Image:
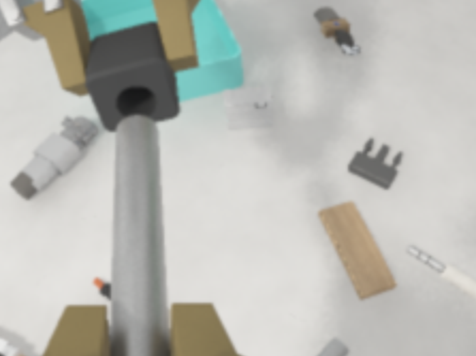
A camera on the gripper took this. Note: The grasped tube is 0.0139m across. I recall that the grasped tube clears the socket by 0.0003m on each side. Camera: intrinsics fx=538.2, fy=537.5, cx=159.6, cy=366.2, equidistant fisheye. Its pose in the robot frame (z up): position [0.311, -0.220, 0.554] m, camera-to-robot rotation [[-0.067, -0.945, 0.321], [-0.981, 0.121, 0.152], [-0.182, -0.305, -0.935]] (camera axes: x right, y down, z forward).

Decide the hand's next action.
It's lined up and straight, so guide it straight in.
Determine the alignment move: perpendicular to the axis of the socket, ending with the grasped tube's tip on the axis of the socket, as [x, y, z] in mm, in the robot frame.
[0.0, 0.1, 0.1]
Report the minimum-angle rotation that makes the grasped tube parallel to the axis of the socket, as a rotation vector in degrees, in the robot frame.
[0, 0, 0]
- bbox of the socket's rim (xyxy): [115, 85, 157, 119]
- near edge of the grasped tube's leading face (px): (137, 115)
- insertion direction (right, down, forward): [-0.03, -0.87, 0.48]
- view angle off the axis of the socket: 33°
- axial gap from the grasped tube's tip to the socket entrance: 0.0181 m
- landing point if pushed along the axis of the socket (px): (137, 103)
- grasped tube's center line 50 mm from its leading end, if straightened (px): (138, 244)
